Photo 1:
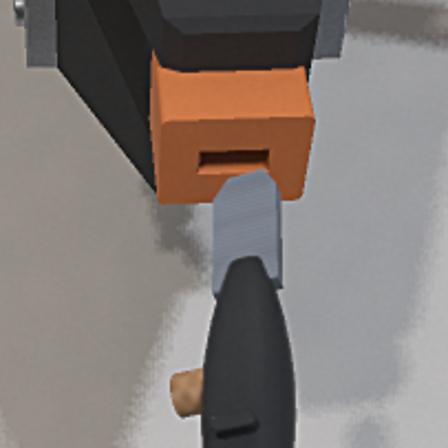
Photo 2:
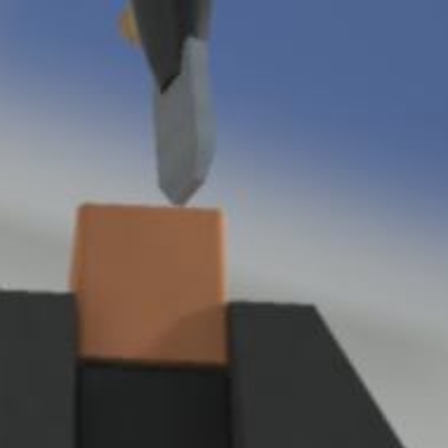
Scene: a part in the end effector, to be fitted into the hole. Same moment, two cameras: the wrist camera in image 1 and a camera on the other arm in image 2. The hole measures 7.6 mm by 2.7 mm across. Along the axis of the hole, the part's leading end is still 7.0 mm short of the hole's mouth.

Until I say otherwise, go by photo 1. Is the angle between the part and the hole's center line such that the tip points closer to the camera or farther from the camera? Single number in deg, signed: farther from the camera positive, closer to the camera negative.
-1
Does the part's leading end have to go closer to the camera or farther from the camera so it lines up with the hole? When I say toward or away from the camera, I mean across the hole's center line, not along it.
farther
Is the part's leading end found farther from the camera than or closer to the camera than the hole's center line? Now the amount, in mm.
closer, 3.9 mm
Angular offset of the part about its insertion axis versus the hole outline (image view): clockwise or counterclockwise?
counterclockwise
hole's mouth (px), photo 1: (234, 162)
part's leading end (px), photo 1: (246, 177)
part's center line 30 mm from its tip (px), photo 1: (248, 411)
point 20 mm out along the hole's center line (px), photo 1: (254, 298)
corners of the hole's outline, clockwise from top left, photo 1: (200, 153), (270, 150), (267, 170), (198, 172)
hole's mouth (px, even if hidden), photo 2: (140, 261)
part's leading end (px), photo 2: (188, 192)
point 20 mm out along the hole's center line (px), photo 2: (140, 72)
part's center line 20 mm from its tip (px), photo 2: (175, 29)
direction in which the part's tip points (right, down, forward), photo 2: [-0.04, 0.82, -0.57]
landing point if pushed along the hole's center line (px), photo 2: (190, 262)
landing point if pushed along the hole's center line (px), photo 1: (239, 131)
